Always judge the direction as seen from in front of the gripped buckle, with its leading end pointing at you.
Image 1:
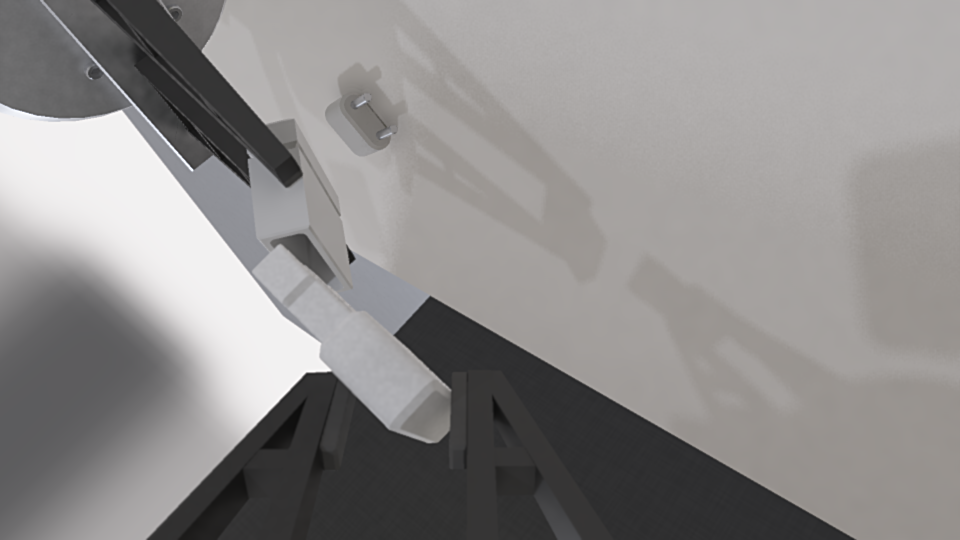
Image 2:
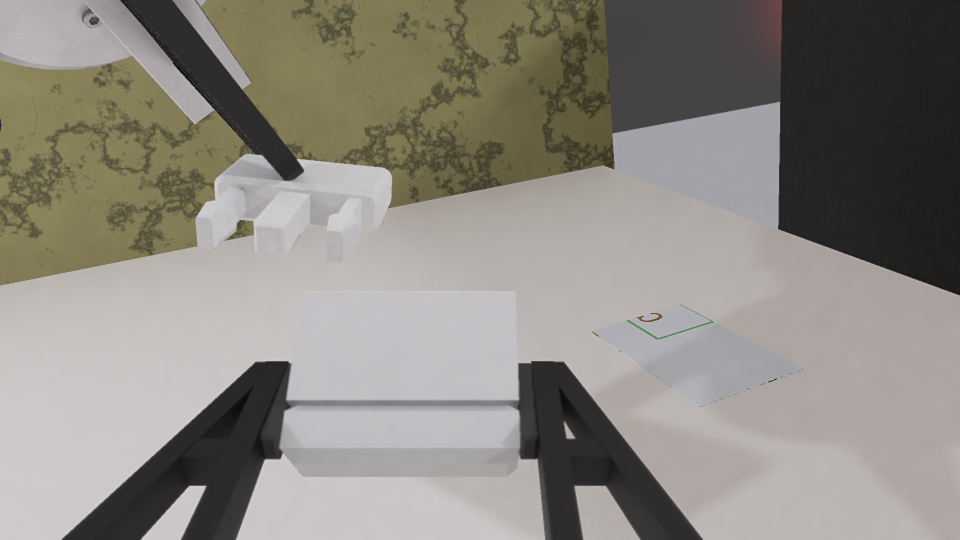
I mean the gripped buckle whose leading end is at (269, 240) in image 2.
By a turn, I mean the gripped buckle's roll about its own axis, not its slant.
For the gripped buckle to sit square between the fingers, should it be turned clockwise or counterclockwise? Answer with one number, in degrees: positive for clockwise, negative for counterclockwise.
-10

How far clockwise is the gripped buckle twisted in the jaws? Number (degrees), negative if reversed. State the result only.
10
